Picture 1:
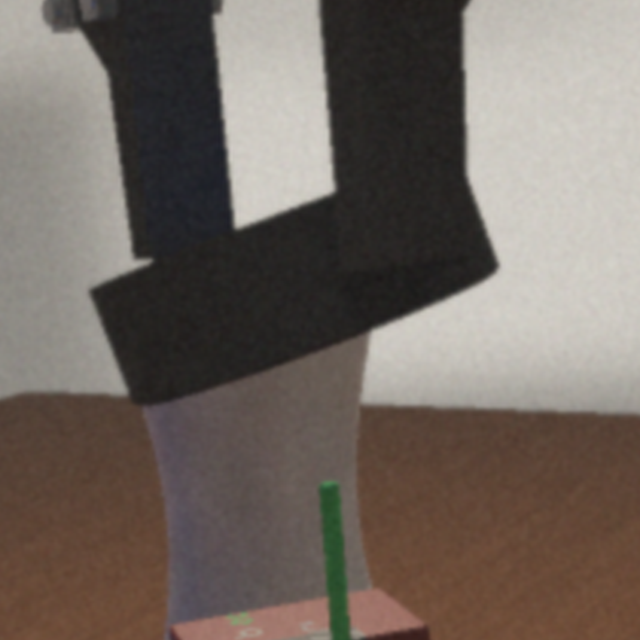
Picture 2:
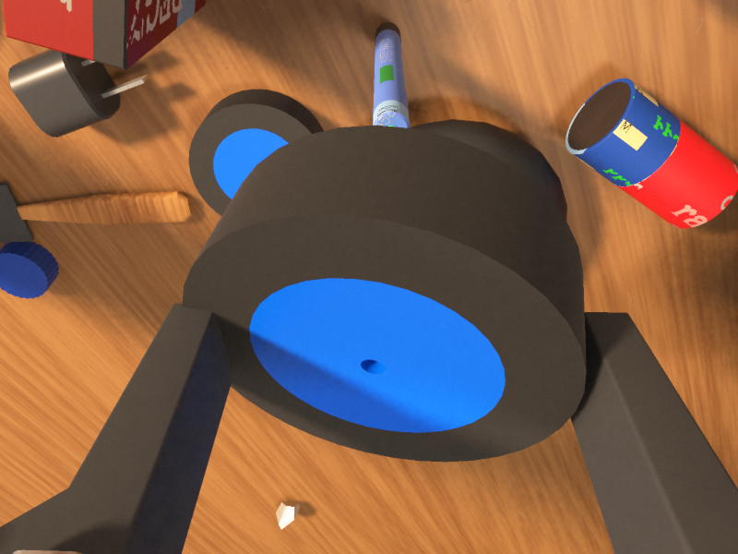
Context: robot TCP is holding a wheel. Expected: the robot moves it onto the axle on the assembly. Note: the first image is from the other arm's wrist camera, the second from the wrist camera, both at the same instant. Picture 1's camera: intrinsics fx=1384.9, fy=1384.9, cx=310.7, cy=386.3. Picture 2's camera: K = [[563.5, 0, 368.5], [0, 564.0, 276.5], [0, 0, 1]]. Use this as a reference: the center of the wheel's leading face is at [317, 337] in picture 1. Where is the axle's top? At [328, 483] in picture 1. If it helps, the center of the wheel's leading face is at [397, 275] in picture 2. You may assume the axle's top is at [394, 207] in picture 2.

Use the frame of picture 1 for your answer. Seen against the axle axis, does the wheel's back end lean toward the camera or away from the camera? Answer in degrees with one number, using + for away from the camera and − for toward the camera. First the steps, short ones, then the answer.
If it were straight, the wheel would be seen about 82° from end-on
It's seen about 86° from end-on
Its back end leans 86 - 82 = 4° away from the camera, so its leading end points toward the camera
Answer: 4
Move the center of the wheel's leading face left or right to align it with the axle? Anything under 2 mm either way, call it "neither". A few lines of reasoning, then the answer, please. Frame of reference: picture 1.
Leading end at [317, 337], axle at [328, 483]
Gap along the axis ≈ 21.9 mm
Pushed straight on, it lands at [328, 483]
Its miss has a component of 0.6 px left
Scale that way ≈ 6.75 px/mm
Offset = 0.6 / 6.75 = 0.1 mm
Answer: neither
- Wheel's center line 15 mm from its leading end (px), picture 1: [280, 240]
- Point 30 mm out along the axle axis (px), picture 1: [313, 281]
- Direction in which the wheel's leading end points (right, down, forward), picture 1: [0.35, 0.93, 0.09]
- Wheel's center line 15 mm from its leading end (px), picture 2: [377, 349]
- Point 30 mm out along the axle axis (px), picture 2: [398, 306]
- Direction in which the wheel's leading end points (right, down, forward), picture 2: [0.22, -0.72, 0.65]
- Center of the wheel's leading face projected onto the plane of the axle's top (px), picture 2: [394, 208]
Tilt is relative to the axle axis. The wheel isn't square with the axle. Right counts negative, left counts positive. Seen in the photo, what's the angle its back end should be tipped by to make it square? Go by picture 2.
-13°
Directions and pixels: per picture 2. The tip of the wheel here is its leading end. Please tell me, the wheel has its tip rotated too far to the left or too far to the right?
Too far to the right.
